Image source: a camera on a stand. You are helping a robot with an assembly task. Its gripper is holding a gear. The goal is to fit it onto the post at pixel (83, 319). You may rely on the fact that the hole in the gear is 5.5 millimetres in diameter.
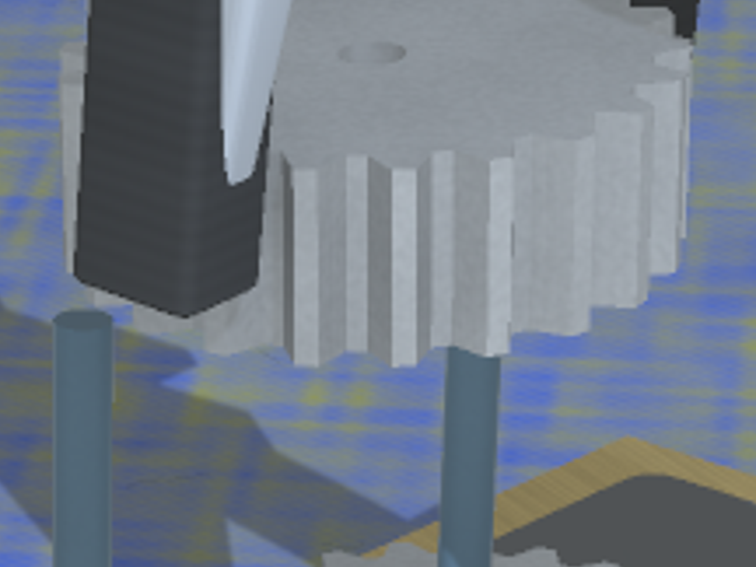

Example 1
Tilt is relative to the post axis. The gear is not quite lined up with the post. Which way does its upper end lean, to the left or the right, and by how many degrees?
To the left, 1.7°

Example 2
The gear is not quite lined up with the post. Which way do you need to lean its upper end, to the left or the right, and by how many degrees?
To the right, 1.7°

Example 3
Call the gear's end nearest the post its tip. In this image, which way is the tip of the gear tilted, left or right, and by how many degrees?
Right, 1.7 degrees

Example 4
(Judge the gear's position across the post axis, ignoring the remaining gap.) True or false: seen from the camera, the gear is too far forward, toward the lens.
True

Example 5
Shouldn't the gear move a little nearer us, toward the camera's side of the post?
No

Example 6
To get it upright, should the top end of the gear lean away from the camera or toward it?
away

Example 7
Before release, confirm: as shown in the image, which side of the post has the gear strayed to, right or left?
Right
